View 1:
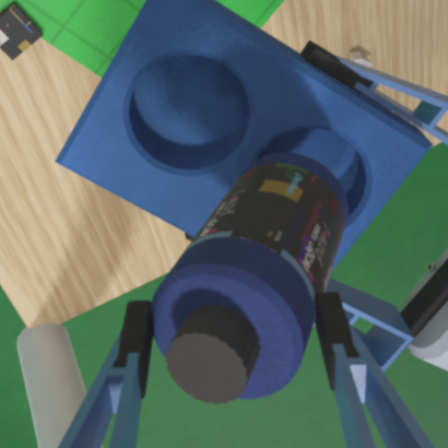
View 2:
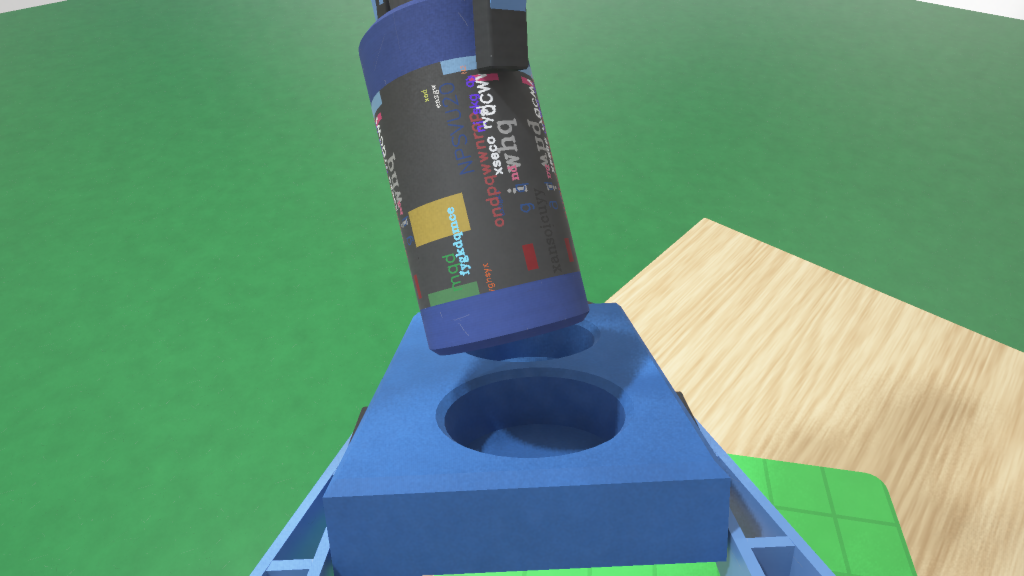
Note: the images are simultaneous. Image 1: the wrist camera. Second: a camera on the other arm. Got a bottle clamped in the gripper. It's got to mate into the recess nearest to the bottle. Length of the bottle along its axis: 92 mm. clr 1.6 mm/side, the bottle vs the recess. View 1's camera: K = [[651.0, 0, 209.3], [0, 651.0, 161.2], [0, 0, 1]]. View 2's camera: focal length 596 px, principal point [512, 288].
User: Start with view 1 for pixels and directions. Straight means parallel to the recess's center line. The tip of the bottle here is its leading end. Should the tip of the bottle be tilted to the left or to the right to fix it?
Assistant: The tip should be tilted to the left.

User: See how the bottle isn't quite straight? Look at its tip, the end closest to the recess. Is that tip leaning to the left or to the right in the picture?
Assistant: Right
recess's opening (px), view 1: [308, 185]
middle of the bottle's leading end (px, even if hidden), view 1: [290, 203]
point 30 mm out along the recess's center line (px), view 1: [320, 221]
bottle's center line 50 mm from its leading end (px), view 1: [253, 276]
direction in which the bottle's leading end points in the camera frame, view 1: [0.33, -0.37, 0.87]
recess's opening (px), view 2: [533, 405]
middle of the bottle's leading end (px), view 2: [511, 336]
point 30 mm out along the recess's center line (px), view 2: [528, 290]
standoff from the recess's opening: 15.9 mm
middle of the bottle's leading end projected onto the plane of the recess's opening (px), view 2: [514, 394]
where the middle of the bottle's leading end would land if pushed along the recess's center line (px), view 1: [286, 185]

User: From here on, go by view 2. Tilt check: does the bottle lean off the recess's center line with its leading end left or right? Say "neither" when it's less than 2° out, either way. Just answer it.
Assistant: right

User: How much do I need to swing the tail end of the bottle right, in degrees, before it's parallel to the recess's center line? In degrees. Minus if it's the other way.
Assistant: 11
